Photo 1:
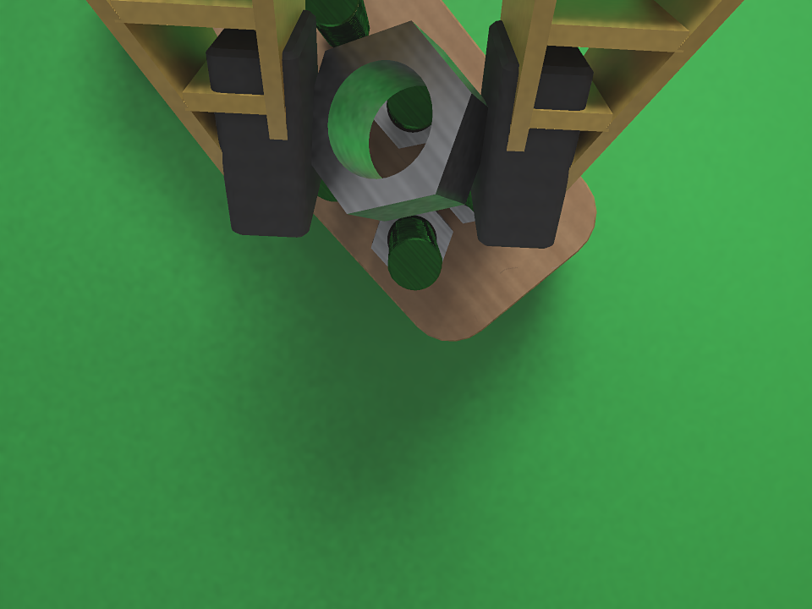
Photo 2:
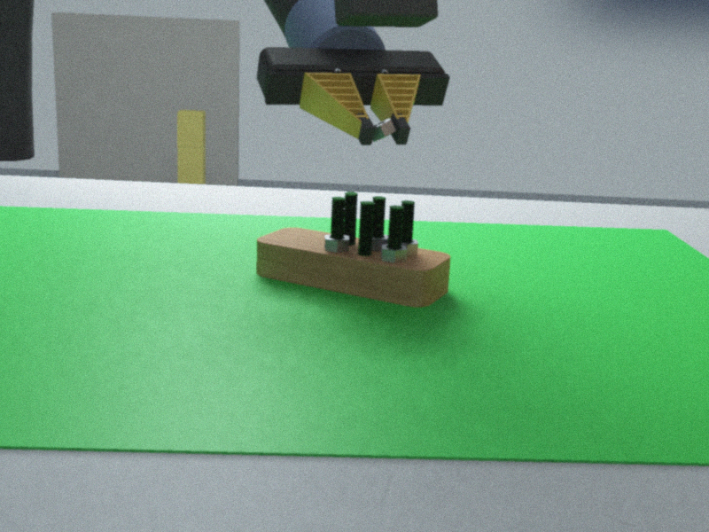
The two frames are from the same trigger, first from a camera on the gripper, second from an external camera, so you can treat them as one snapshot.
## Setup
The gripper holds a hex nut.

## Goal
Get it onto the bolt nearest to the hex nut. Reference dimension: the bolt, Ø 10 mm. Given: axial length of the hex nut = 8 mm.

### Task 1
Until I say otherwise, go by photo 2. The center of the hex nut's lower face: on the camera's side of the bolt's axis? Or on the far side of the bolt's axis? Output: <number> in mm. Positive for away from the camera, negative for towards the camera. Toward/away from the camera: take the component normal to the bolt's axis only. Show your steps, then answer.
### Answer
Bottom at (384, 136), bolt at (379, 197)
Gap along the axis ≈ 42.3 mm
Pushed straight on, it lands at (381, 199)
Its miss has a component of 1.9 px towards the camera
Scale that way ≈ 0.31 px/mm
Offset = 1.9 / 0.31 = 6.1 mm
Answer: -6.1
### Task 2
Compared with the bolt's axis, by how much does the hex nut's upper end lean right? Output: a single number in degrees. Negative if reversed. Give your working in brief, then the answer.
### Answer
Bottom at (384, 136)
10 mm back along its center line: (377, 122)
If it were straight, that would be at (385, 120)
The difference has a component of 7.2 px left
At about 1.53 px/mm, that's 7.2 / 1.53 = 4.7 mm
Its upper end leans asin(4.7 / 10) = 28° that way, so its bottom points right
Answer: -28
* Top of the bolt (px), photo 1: (416, 98)
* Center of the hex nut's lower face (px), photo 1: (414, 138)
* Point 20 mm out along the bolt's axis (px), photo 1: (420, 91)
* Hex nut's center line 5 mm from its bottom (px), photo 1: (394, 128)
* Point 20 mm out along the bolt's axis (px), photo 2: (380, 167)
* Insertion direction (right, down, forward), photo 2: [-0.04, 0.96, 0.28]
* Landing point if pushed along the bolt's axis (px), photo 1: (408, 136)
